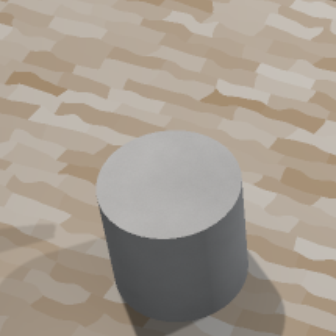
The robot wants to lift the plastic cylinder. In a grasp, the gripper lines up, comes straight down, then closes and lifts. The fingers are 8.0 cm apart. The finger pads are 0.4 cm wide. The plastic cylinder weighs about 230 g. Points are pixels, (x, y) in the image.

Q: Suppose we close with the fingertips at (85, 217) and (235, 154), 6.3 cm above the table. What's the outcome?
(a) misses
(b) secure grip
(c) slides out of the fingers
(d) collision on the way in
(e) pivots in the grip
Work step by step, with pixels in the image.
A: Way in: clear.
The fingers overlap it by 0.3 cm from their tips.
Width at the pads: 6.9 cm
Once gripped, the pads press on it head-on.
Weight: about 230 g
Center of mass: (175, 226), 0.3 cm horizontally from the middle of where it's gripped
The pads can hold that.
Answer: b
